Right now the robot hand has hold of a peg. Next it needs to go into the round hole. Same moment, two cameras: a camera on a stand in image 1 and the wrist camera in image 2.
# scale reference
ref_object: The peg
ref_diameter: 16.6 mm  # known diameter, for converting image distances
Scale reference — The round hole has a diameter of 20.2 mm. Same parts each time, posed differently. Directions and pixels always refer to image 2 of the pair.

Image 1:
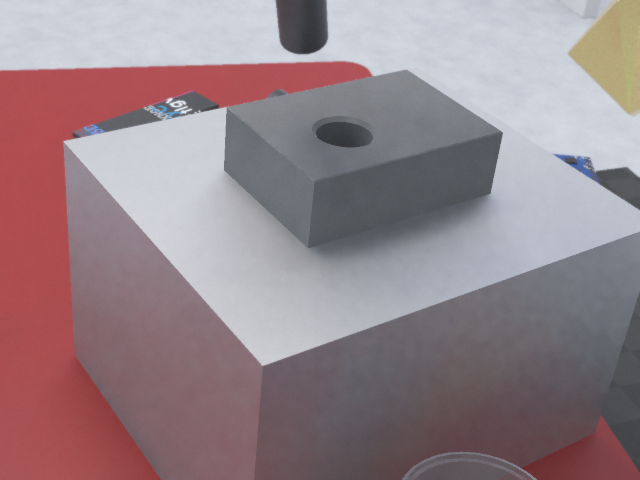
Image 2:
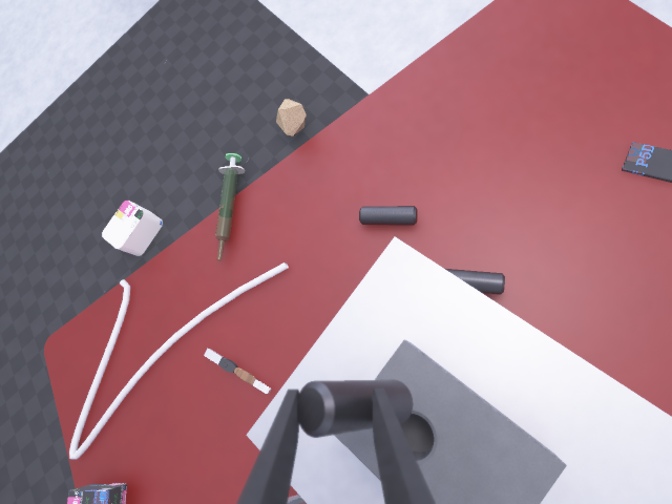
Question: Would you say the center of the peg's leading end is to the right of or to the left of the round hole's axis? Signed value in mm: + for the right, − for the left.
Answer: -1
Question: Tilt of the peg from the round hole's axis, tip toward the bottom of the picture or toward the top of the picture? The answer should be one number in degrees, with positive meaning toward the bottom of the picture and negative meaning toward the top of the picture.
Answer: 0

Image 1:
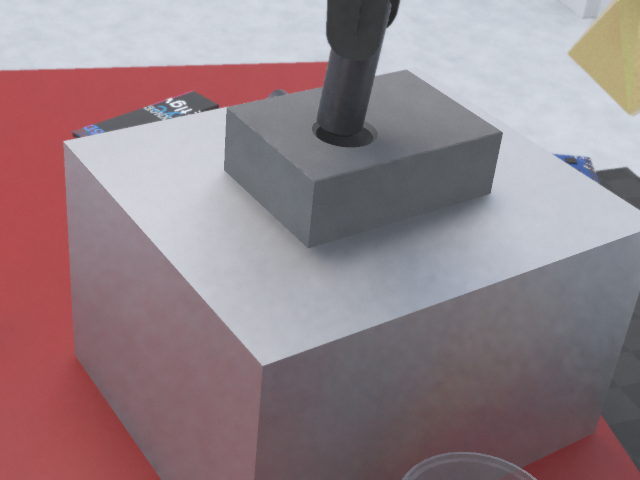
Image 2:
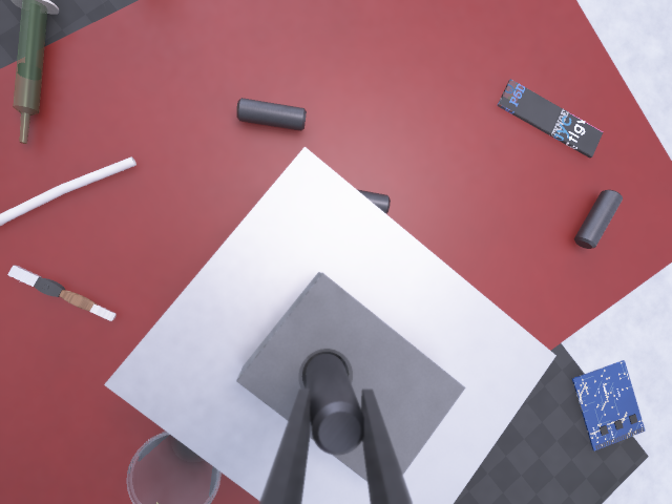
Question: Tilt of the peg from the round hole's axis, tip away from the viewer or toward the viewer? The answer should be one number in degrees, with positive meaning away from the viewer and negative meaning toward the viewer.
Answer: -5

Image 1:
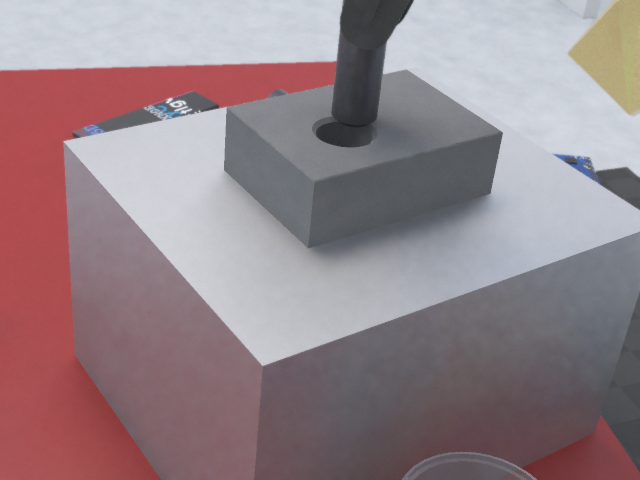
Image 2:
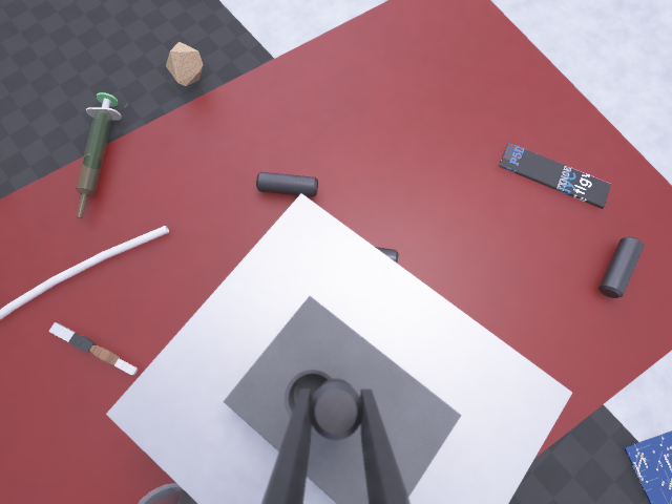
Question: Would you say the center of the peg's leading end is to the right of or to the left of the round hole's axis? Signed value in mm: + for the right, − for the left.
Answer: 10
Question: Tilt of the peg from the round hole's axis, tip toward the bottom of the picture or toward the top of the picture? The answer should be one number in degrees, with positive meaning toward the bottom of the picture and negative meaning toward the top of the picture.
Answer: 0

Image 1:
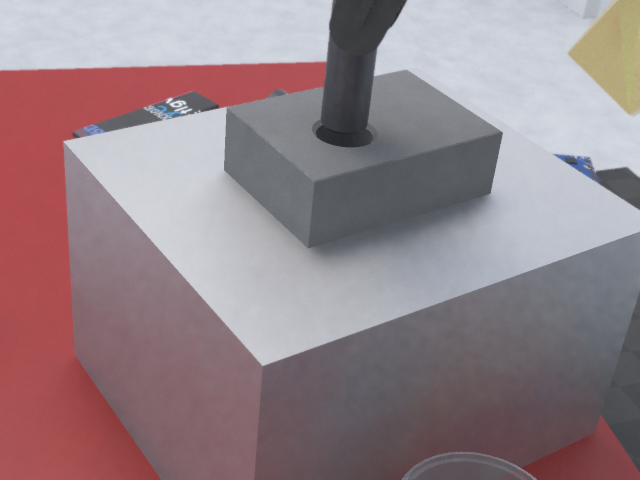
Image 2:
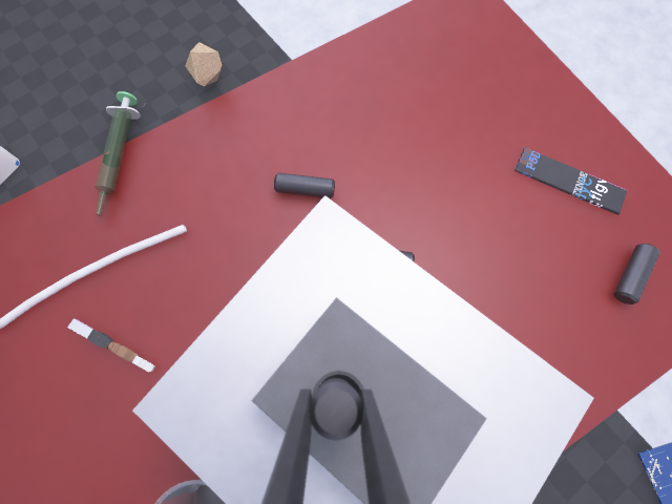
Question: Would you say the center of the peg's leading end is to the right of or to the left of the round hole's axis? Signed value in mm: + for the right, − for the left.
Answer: -1
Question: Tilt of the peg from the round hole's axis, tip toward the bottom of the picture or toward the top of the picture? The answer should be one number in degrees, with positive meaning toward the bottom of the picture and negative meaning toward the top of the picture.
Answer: 0

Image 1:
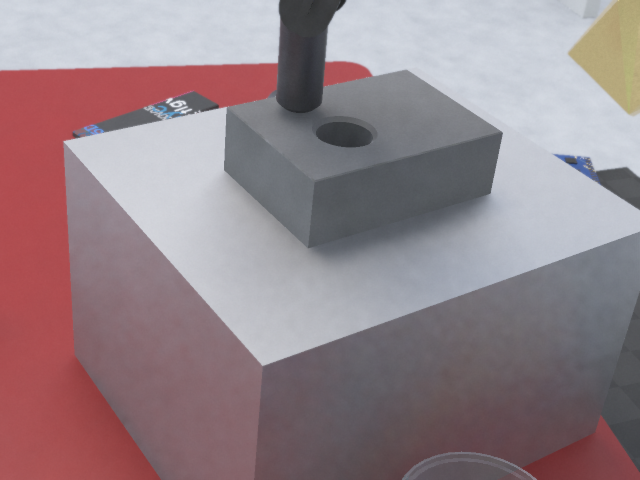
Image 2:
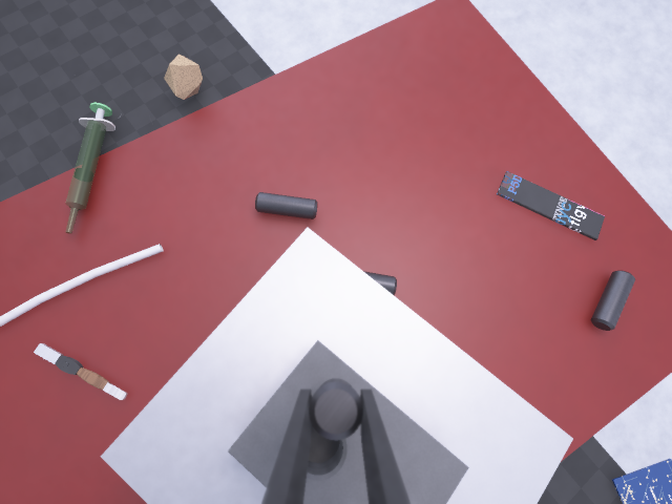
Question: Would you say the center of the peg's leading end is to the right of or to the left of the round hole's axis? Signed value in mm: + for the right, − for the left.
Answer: 7
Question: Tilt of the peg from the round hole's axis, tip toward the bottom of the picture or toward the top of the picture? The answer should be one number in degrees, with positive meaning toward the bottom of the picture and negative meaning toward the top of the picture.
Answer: 0

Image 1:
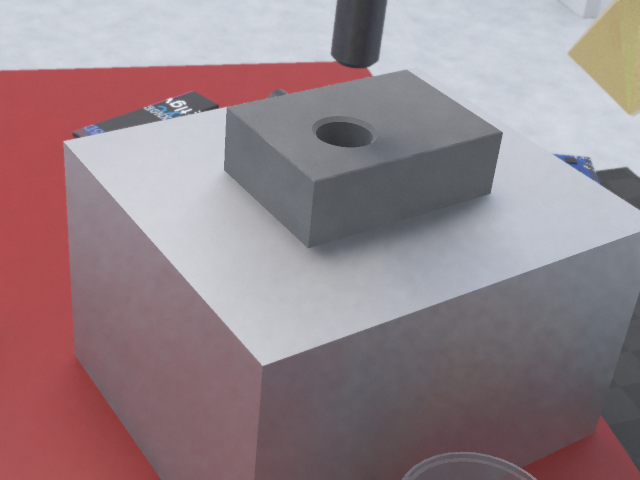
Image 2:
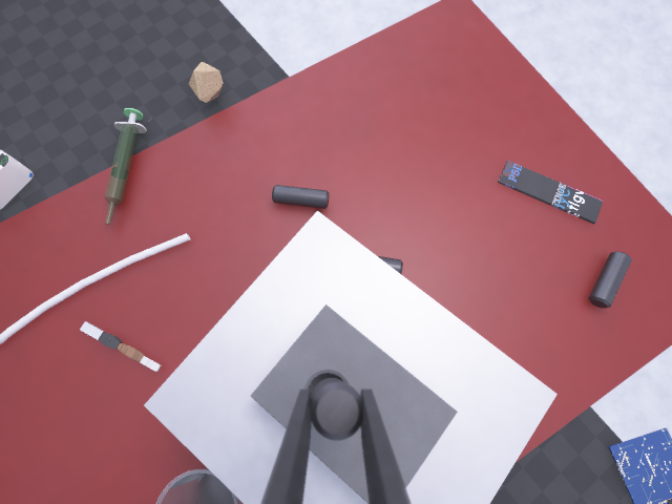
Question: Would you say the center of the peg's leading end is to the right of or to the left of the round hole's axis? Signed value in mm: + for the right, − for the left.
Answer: 2
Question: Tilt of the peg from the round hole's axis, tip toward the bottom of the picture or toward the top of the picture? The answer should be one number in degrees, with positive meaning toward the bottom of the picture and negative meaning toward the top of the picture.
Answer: 0
